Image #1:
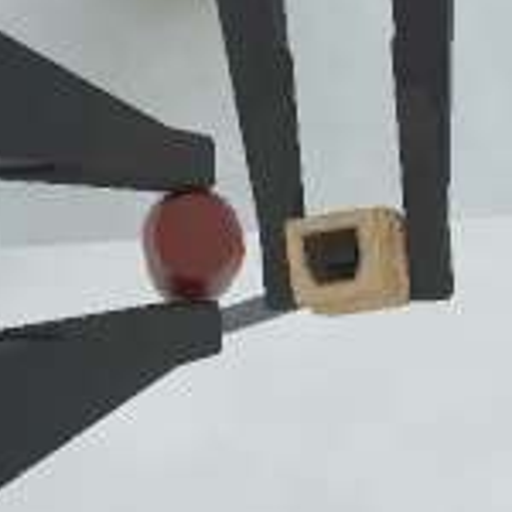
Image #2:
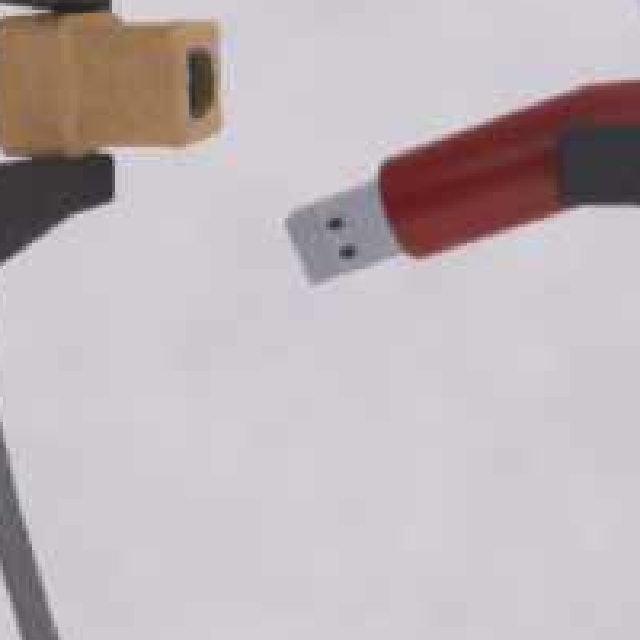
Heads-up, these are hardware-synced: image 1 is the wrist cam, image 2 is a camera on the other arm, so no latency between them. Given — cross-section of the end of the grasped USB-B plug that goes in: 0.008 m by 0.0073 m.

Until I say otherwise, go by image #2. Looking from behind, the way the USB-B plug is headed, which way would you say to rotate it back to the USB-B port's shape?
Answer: Clockwise.
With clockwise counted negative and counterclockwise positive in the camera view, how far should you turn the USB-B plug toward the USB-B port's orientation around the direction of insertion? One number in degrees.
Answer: -7°
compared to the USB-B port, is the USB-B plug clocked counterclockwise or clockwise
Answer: counterclockwise
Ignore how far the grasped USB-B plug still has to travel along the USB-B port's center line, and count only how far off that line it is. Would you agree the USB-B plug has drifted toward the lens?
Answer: No
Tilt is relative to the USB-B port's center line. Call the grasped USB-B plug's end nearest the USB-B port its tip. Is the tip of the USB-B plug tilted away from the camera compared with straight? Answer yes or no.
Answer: yes
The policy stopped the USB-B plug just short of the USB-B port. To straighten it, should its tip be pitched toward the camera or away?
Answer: Its tip should be pitched toward the camera.
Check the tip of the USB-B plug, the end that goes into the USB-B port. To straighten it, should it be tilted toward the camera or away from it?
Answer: Toward the camera
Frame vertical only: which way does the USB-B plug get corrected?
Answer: Toward the top
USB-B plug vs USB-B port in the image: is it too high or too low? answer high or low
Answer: low
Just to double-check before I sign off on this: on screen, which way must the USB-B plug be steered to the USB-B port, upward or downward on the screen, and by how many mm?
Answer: Upward, 18.3 mm
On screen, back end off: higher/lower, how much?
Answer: Higher, 21°
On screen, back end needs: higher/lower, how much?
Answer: Lower, 21°
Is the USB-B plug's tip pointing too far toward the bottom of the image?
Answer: Yes
